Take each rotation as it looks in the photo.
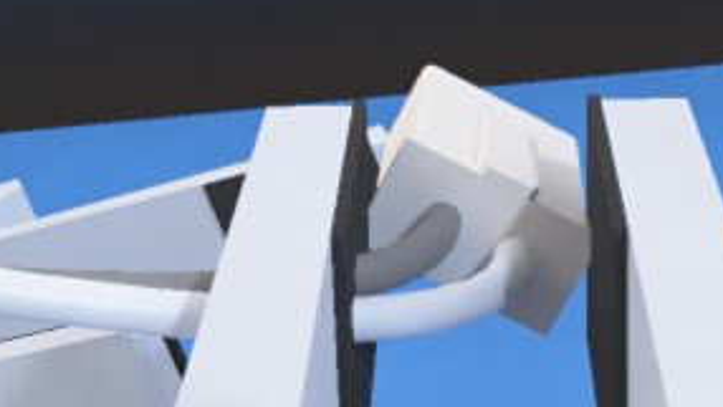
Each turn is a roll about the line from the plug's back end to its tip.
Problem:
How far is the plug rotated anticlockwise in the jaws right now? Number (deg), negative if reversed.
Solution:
-29
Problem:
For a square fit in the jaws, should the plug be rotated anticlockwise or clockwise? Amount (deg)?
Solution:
Anticlockwise, 29°
